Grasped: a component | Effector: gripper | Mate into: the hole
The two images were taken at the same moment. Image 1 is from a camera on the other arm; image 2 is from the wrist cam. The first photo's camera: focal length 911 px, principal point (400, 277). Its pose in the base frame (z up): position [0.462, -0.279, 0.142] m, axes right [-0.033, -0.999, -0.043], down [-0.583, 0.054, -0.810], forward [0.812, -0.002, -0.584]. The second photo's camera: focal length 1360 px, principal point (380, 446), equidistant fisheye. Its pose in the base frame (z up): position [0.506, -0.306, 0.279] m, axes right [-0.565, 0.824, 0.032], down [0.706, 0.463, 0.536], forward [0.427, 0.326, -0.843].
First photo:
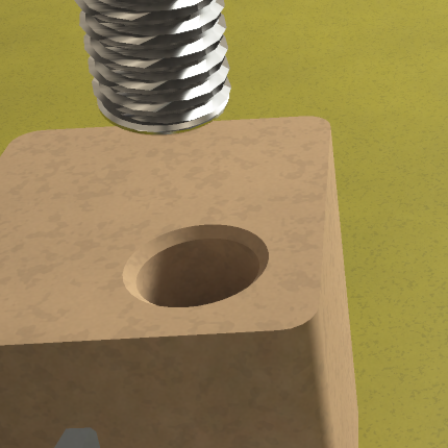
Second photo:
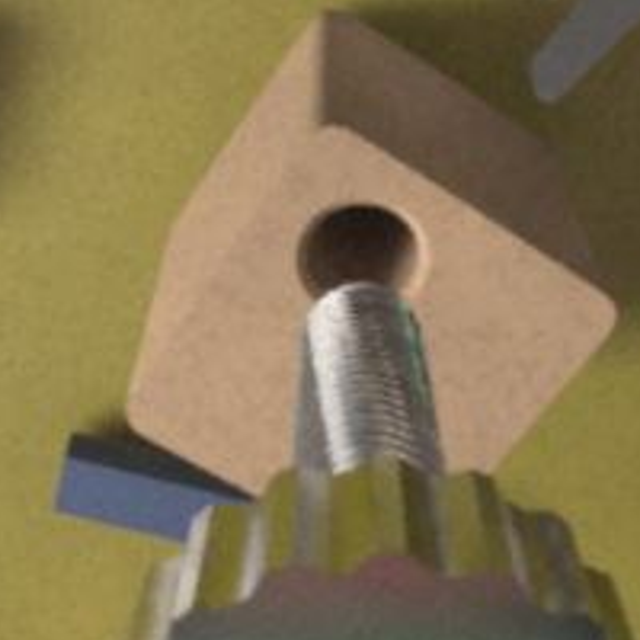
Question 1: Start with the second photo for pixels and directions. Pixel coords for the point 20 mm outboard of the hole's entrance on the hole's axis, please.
(365, 309)
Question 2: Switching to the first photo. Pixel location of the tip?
(164, 101)
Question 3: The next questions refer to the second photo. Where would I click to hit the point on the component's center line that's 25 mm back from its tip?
(364, 393)
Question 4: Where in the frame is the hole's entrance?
(363, 259)
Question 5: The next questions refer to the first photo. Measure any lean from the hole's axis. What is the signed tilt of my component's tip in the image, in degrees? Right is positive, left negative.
-4°
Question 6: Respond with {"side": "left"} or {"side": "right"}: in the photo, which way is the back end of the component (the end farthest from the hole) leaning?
{"side": "right"}
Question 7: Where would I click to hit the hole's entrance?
(196, 263)
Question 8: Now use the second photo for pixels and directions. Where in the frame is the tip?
(362, 338)
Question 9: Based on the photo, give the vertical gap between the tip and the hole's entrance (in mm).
28.9
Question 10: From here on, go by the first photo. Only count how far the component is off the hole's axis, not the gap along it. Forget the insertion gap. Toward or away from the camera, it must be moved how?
Toward the camera
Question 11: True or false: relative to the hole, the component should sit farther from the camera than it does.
False
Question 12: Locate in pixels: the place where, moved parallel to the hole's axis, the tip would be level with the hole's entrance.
(198, 259)
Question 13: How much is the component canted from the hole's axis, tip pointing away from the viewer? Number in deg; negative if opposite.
9
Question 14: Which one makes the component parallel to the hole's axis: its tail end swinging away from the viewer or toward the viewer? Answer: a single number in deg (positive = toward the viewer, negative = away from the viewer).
-9
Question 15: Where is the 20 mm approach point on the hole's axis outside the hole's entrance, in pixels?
(173, 157)
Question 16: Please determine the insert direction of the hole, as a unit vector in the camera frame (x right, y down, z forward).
[0.04, 0.81, 0.58]
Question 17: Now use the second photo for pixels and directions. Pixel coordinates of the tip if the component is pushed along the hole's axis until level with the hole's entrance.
(359, 263)
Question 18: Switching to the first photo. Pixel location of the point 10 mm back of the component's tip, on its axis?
(156, 40)
